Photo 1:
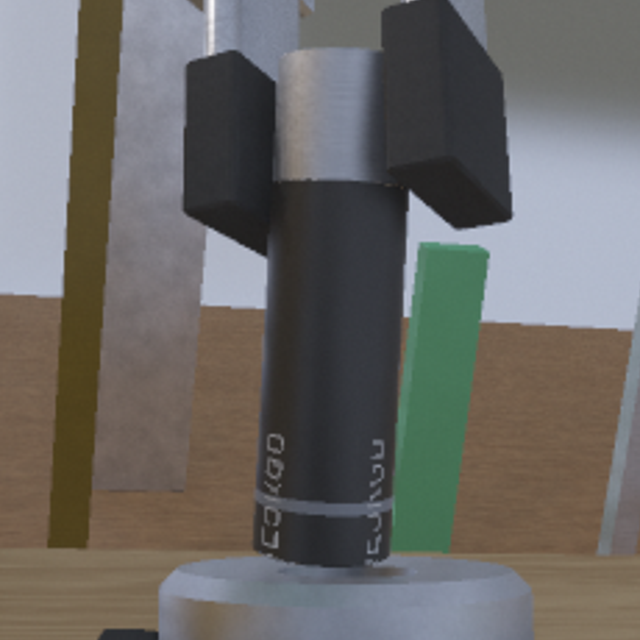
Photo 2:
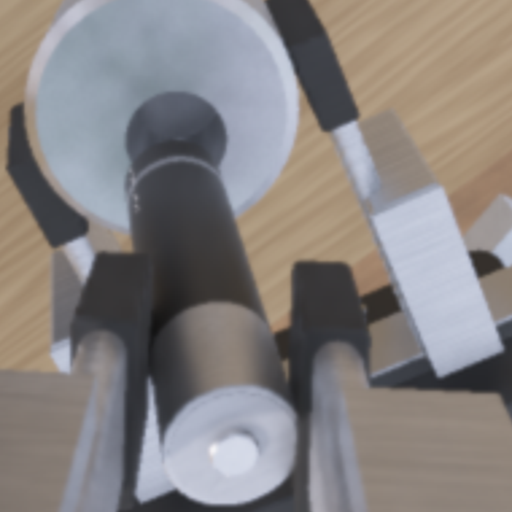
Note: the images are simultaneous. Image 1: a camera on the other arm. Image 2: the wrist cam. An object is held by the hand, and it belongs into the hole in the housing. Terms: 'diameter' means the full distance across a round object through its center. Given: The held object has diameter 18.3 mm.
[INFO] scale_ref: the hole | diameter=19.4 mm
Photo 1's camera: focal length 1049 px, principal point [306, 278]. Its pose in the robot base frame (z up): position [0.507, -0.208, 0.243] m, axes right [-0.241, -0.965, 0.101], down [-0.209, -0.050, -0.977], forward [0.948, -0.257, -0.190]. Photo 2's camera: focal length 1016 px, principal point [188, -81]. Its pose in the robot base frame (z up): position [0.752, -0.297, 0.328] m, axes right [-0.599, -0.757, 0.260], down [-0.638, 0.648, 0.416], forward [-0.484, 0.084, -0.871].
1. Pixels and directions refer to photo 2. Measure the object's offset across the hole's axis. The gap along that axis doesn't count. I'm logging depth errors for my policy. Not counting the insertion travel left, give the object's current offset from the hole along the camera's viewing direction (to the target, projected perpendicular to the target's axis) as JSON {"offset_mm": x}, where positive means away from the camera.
{"offset_mm": 7.2}
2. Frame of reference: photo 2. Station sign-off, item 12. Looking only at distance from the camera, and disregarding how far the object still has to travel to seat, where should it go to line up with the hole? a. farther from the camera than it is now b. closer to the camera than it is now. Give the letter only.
b
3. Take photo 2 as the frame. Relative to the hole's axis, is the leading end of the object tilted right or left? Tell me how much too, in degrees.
left, 7 degrees
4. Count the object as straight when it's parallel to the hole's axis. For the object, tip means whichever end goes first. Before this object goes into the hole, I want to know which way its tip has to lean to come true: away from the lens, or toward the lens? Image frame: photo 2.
Away from the lens
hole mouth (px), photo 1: [347, 571]
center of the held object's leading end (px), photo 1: [320, 551]
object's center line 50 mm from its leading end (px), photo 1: [341, 174]
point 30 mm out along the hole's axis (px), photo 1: [346, 353]
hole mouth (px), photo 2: [176, 140]
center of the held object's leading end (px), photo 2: [172, 183]
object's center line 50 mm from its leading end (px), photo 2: [214, 366]
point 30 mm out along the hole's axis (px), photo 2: [176, 207]
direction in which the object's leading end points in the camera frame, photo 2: [-0.13, -0.27, 0.95]
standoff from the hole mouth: 3.1 mm
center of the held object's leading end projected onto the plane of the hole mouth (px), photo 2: [172, 176]
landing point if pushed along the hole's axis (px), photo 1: [320, 575]
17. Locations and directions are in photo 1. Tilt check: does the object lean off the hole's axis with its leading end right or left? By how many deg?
left, 3 degrees
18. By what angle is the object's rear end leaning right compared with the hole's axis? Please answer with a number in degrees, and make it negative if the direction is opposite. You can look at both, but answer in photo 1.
3
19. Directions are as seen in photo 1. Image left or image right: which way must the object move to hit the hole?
Image right
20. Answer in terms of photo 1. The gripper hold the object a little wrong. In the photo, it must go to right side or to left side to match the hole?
Right side
